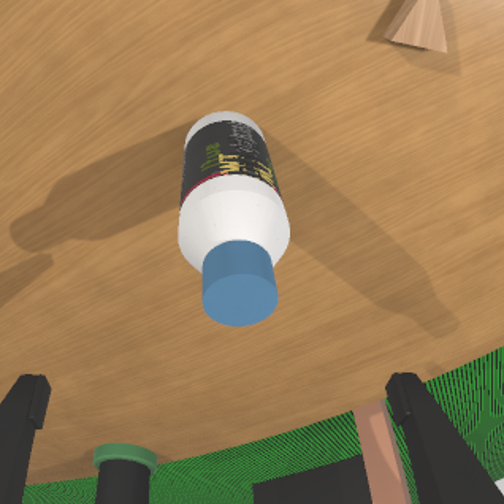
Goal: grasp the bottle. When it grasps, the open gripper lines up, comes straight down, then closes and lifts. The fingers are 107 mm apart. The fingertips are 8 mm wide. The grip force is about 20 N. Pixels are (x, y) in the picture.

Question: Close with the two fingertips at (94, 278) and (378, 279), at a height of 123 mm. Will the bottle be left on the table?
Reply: No
